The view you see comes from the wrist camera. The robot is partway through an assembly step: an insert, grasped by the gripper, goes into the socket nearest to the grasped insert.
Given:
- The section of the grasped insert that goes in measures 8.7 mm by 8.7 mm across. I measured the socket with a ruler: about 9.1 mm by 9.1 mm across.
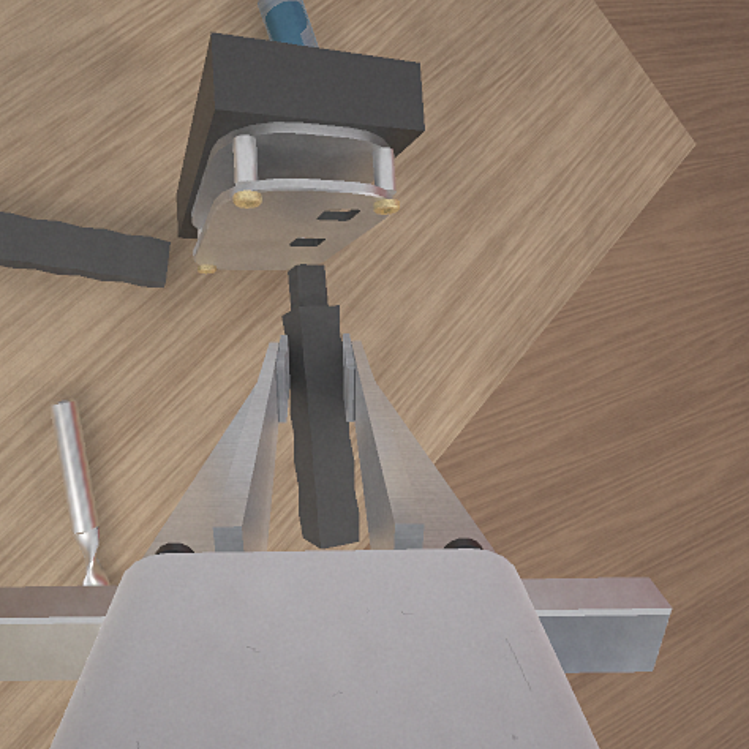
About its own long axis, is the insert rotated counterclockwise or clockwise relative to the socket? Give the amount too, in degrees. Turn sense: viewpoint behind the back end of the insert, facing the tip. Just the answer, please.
clockwise, 3 degrees
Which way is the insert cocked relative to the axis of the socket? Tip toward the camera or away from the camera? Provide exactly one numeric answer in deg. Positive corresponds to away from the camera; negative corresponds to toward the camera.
1
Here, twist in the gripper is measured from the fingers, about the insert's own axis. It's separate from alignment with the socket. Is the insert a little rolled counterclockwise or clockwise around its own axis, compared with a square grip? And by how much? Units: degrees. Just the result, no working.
clockwise, 21 degrees
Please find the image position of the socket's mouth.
(307, 242)
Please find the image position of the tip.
(305, 267)
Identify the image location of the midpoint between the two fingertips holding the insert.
(315, 358)
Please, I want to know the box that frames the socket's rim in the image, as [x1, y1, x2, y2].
[287, 237, 326, 246]
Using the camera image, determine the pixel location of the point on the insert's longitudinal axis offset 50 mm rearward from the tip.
(321, 445)
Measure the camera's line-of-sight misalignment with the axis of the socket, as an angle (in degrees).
75 degrees
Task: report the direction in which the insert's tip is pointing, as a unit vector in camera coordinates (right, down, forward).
[-0.09, -0.99, 0.08]
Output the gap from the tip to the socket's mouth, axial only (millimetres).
8 mm
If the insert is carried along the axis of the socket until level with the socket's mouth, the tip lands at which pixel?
(304, 239)
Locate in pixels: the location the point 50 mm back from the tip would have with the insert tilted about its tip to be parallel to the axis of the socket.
(316, 445)
